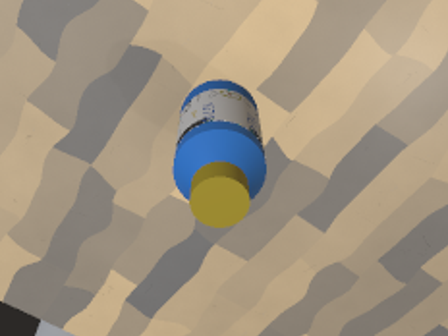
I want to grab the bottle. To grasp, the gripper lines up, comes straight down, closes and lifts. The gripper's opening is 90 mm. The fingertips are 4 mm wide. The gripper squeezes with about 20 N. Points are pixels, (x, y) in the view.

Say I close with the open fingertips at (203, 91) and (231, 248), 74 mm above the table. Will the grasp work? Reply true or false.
true
